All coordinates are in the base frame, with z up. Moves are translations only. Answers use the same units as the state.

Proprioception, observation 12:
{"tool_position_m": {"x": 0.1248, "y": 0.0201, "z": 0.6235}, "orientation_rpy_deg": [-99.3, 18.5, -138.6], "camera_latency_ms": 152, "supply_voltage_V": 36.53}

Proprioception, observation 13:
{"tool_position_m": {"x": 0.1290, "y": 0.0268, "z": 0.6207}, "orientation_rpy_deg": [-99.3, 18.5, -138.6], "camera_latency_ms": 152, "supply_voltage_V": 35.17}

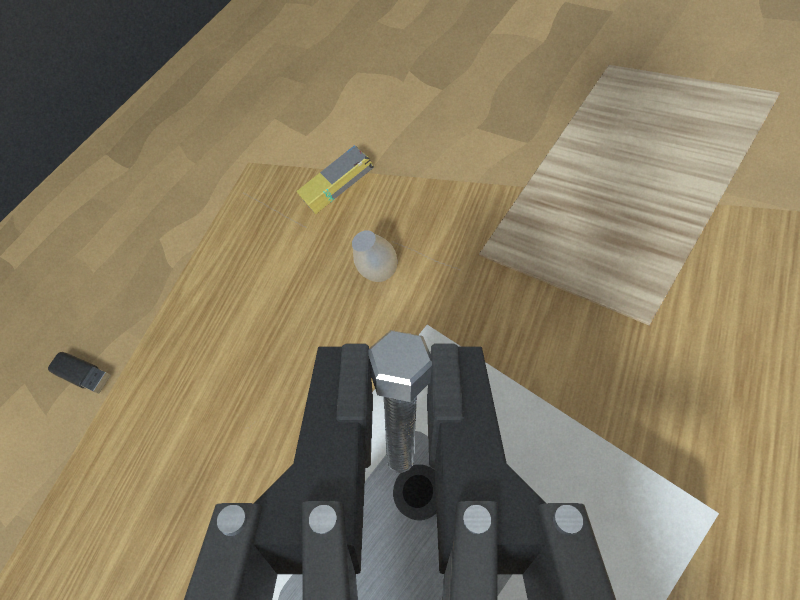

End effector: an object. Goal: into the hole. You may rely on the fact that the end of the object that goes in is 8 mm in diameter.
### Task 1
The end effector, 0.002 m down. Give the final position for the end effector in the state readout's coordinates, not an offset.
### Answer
{"x": 0.1290, "y": 0.0268, "z": 0.6187}
